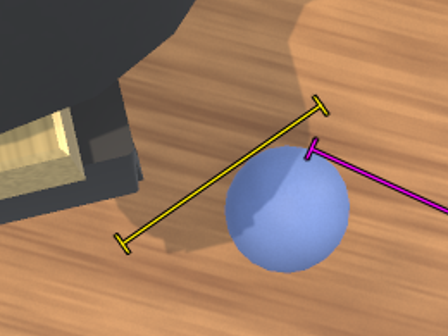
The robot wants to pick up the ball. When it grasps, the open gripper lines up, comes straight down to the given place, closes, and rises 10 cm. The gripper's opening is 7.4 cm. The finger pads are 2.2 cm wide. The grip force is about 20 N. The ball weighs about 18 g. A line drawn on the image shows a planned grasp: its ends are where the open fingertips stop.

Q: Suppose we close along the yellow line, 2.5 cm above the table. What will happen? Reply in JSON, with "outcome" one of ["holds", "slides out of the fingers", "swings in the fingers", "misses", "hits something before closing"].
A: {"outcome": "slides out of the fingers"}
